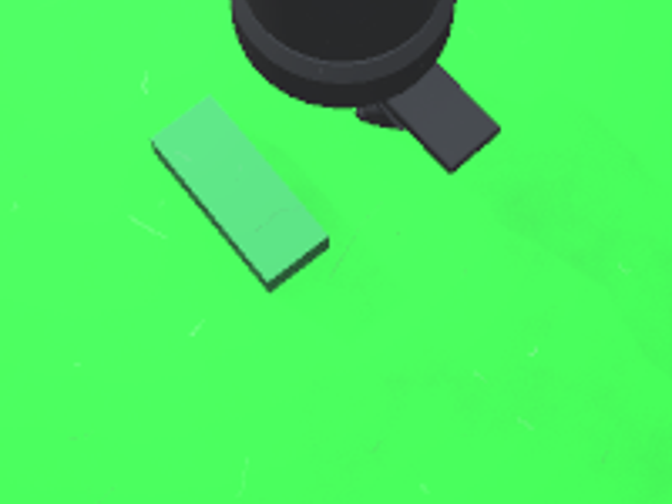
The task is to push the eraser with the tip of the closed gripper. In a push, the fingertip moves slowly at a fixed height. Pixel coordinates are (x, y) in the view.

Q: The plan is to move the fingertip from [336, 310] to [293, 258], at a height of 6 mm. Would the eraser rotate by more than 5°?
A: No
